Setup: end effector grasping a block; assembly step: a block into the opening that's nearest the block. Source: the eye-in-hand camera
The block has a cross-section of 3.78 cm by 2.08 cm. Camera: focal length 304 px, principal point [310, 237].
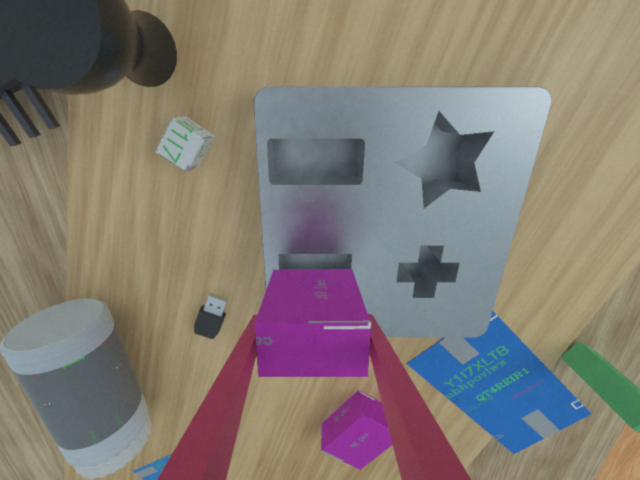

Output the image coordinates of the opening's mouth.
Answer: [315, 272]
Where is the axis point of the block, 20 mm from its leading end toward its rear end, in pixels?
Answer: [312, 309]
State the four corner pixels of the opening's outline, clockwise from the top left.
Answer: [278, 253], [352, 254], [350, 289], [279, 289]
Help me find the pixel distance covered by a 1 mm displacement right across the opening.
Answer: 1.8
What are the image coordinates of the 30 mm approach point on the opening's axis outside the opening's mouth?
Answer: [315, 305]
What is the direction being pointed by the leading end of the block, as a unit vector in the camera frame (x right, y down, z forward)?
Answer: [0.01, -0.26, 0.97]
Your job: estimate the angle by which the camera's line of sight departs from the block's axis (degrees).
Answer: 25
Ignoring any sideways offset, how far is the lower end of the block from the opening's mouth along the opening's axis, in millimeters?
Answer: 17.8 mm
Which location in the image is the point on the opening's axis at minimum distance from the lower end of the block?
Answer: [315, 290]
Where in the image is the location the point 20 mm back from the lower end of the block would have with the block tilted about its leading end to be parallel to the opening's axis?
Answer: [312, 314]
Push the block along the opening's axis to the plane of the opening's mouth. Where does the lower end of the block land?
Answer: [312, 271]
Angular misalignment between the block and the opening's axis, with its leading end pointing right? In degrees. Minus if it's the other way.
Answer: 0
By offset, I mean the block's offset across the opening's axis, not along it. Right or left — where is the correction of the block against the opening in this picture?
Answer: Right
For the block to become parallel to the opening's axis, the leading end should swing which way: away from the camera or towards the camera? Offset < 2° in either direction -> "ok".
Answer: towards
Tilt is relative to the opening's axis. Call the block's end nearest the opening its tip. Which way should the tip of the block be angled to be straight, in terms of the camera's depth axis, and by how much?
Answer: Toward the camera, 8°
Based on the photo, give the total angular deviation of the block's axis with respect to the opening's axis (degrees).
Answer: 8
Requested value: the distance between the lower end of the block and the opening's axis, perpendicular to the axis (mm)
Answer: 1.4
